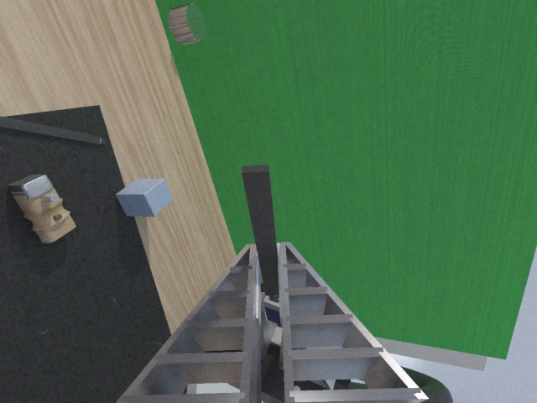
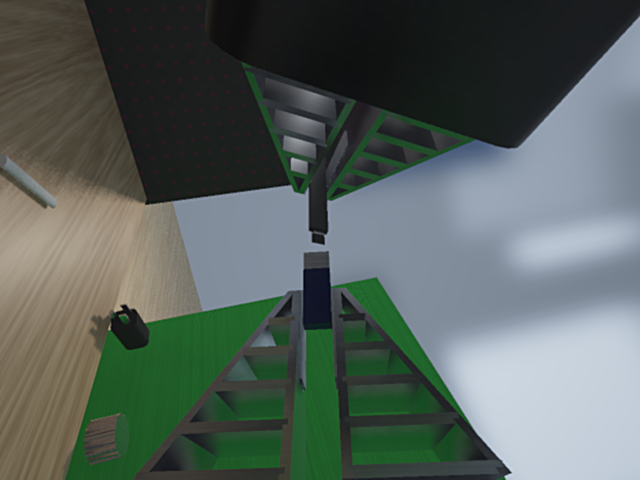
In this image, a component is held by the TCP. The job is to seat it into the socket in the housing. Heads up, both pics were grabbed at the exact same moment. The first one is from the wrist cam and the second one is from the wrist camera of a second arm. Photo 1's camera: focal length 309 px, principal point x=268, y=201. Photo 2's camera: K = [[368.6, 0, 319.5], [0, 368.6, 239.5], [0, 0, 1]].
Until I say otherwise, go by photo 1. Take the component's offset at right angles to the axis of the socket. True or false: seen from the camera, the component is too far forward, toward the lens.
True

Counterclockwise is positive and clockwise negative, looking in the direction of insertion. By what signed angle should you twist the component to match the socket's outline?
-23°

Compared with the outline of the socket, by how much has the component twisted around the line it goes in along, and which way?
Anticlockwise, 23°.
